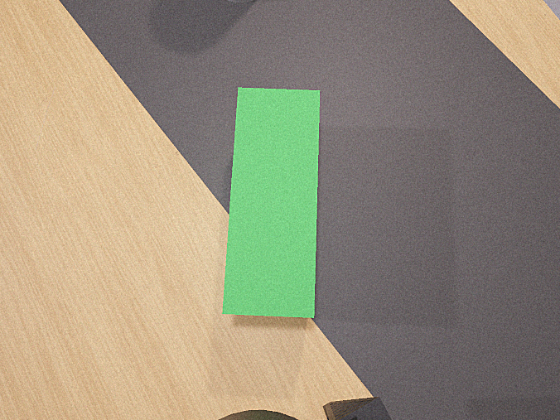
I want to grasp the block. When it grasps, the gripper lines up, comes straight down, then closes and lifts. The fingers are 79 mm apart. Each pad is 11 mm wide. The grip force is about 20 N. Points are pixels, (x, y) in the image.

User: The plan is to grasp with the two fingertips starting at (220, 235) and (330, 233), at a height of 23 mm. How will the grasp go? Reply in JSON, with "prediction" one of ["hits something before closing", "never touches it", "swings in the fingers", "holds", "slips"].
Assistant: {"prediction": "holds"}
